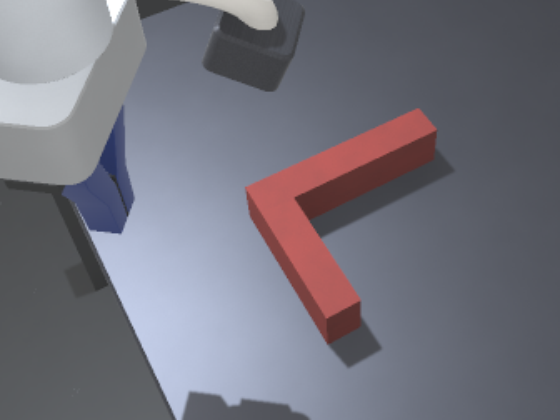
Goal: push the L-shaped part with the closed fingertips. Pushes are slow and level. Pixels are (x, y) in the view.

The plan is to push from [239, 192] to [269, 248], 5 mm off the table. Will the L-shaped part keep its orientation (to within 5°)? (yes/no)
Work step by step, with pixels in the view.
In the view, it goes mostly down.
The center of mass is at [331, 207]. Projected to the push's height, it's at [332, 217].
The push's line passes left of the center of mass.
Pushing down, left of the center of mass, turns it counterclockwise.
Answer: no
